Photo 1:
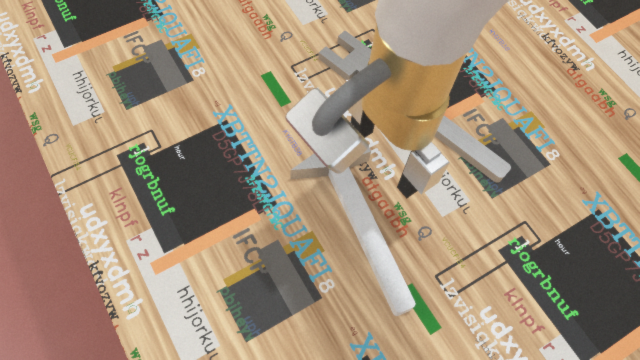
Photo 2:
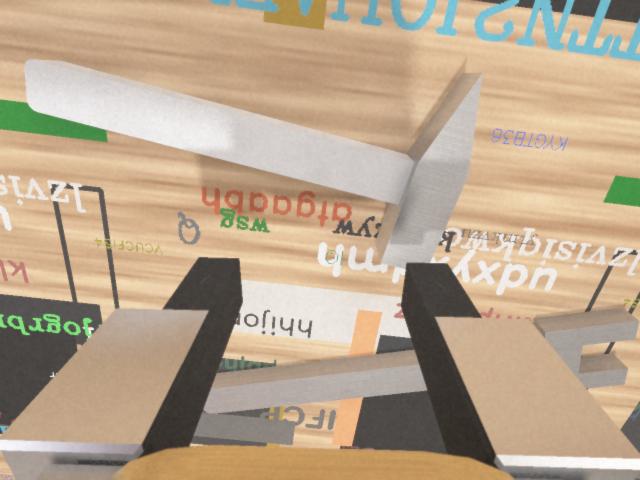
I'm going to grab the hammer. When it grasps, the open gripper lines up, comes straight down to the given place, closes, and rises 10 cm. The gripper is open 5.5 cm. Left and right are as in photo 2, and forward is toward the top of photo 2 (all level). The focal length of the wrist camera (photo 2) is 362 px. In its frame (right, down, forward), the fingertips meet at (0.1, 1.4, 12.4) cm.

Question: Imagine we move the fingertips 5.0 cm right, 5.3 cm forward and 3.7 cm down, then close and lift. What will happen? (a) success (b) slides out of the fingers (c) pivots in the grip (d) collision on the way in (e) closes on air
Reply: a

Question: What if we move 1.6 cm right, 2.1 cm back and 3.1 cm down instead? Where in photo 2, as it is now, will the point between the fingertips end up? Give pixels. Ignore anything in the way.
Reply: (359, 285)

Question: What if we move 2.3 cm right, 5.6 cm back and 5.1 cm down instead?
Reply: (366, 322)

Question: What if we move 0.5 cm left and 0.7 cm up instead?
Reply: (305, 291)

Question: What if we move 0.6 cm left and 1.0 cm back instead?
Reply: (305, 303)
